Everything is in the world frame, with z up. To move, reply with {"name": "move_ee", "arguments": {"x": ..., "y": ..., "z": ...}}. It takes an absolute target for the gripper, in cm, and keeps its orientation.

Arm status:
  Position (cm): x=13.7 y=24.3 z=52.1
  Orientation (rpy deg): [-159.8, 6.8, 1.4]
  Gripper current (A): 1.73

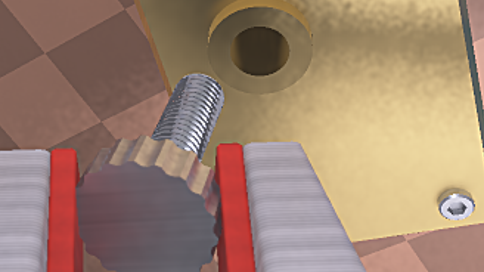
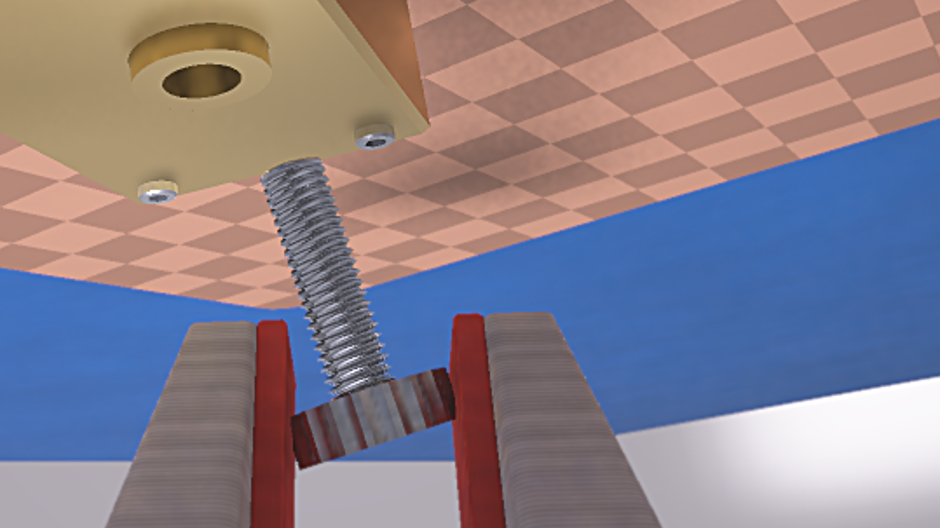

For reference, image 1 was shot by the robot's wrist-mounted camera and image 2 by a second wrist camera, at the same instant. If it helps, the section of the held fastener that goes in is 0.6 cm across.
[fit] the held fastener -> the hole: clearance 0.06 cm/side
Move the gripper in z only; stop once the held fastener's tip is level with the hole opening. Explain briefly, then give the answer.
Now at x=13.7 y=24.3 z=52.1
Move by x=0.0 y=0.0 z=-1.0
x: 13.7 + 0.0 = 13.7
y: 24.3 + 0.0 = 24.3
z: 52.1 - 1.0 = 51.1
Final answer: {"name": "move_ee", "arguments": {"x": 13.7, "y": 24.3, "z": 51.1}}
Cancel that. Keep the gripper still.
{"name": "move_ee", "arguments": {"x": 13.7, "y": 24.3, "z": 52.1}}
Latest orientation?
[-159.8, 6.8, 1.4]
